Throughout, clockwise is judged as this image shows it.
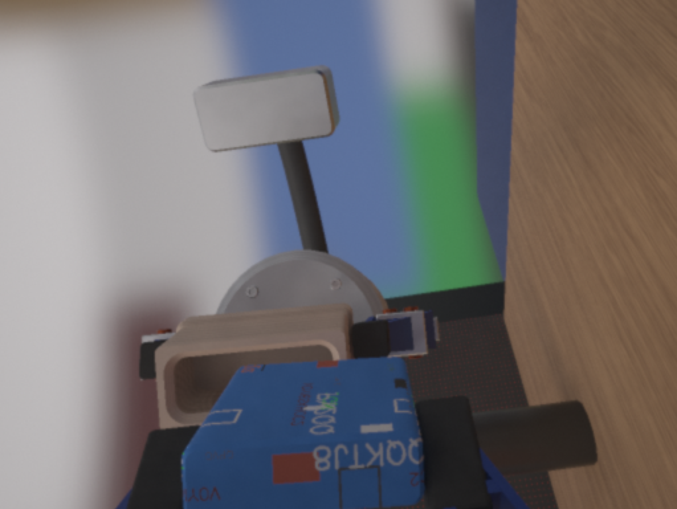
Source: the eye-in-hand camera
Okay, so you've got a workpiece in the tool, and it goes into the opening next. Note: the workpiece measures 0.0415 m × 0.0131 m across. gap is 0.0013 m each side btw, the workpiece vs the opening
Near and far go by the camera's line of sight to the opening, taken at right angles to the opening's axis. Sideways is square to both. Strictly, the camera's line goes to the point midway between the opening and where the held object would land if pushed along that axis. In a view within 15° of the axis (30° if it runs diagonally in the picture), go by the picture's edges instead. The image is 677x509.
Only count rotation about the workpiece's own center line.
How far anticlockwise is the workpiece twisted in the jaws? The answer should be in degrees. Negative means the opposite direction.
-3
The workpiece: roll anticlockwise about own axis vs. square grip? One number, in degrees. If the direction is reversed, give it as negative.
-3
